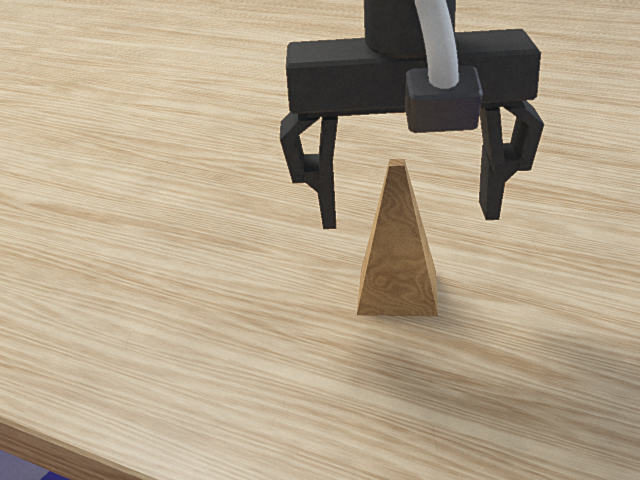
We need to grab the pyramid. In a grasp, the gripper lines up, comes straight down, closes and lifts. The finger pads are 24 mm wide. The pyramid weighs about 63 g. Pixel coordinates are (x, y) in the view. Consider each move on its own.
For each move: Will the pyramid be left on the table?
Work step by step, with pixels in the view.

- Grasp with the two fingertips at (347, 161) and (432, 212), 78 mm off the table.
Way in: clear.
The fingers overlap it by 19 mm from their tips.
Width at the pads: 24 mm
Once gripped, the pads press on it about 15° from head-on.
Weight: about 63 g
Center of mass: (397, 255), 0 mm horizontally from the middle of where it's gripped
The pads can hold that.
Answer: No.

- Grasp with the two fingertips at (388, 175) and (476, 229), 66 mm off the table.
Way in: clear.
The fingers overlap it by 22 mm from their tips.
They meet a corner or a slope.
That's too steep for friction to hold.
Answer: Yes.
